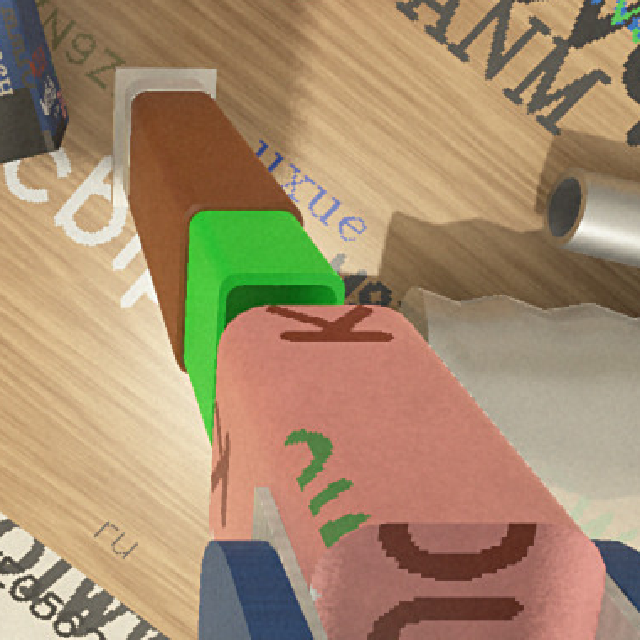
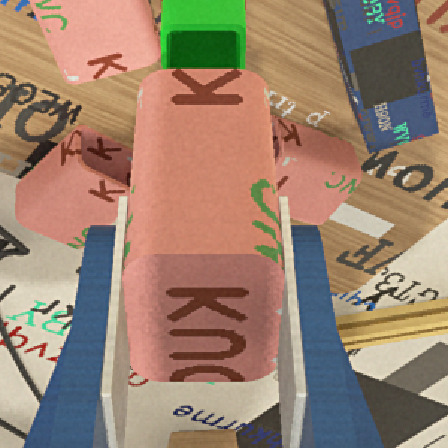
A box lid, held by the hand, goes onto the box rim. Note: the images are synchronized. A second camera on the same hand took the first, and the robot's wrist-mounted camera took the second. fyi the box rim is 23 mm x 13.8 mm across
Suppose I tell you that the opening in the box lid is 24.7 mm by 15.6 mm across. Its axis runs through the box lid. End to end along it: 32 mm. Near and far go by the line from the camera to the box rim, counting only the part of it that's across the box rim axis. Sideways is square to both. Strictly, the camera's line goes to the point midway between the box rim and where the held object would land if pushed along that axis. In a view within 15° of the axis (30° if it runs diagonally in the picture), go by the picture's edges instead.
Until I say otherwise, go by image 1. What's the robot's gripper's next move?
It's lined up and straight, so guide it straight on.

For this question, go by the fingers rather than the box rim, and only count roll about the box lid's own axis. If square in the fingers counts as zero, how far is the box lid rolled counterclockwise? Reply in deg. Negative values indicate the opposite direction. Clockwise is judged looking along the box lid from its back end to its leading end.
0

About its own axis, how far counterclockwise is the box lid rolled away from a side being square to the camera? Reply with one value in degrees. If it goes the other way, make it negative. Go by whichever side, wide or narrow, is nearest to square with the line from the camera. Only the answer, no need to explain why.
-27
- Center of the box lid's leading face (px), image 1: [309, 435]
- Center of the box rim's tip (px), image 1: [276, 367]
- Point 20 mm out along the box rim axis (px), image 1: [330, 477]
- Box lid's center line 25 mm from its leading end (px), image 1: [404, 626]
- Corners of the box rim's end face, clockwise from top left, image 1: [219, 273], [346, 273], [329, 457], [209, 457]
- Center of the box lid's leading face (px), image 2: [203, 135]
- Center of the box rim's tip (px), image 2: [203, 77]
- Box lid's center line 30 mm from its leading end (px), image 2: [203, 310]
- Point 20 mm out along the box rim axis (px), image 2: [203, 169]
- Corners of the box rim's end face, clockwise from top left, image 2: [160, 23], [247, 23], [243, 125], [163, 125]
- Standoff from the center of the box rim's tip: 13.2 mm
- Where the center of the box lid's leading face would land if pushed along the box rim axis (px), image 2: [203, 77]
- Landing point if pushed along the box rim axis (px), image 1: [276, 367]
